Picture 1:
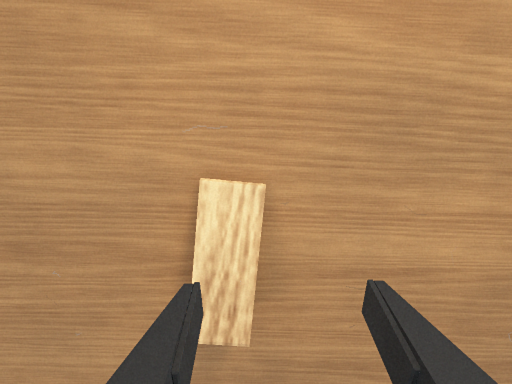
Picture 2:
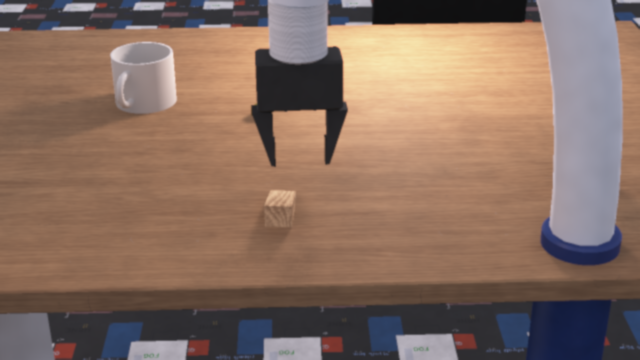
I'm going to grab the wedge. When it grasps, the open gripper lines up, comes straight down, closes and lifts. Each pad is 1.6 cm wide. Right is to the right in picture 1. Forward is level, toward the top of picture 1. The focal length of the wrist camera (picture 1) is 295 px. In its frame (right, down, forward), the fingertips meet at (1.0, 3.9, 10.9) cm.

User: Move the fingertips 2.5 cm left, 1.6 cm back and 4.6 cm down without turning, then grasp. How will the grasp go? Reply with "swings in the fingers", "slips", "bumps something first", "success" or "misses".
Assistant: success
